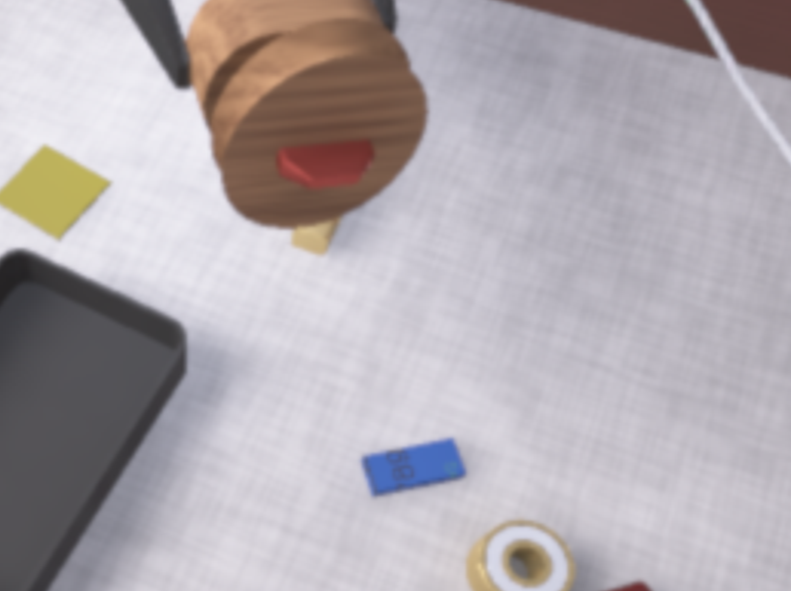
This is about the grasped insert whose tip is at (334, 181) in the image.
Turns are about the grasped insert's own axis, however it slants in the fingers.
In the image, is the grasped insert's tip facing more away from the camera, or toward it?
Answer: toward
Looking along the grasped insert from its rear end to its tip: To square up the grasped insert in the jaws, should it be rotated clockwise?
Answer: yes
